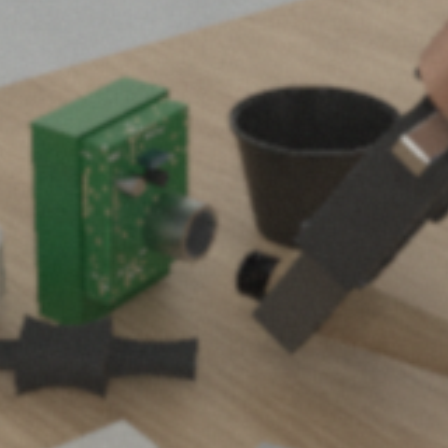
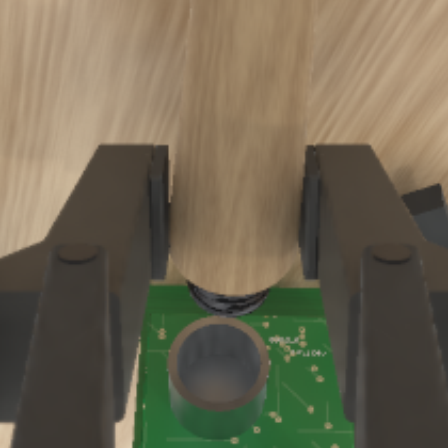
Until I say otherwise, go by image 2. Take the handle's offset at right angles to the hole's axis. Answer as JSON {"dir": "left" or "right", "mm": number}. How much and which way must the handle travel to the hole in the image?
{"dir": "left", "mm": 1.1}
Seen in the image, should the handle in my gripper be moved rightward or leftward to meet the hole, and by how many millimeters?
Leftward, 1.1 mm
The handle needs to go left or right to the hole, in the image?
Left
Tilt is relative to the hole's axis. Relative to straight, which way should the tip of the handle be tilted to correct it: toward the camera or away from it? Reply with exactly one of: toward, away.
away
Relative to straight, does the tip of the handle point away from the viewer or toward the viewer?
toward
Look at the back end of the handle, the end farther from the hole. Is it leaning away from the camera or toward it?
Away
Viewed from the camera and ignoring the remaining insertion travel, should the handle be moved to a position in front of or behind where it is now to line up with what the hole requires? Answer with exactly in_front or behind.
in_front
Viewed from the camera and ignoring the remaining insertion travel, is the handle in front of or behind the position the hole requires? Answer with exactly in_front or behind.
behind
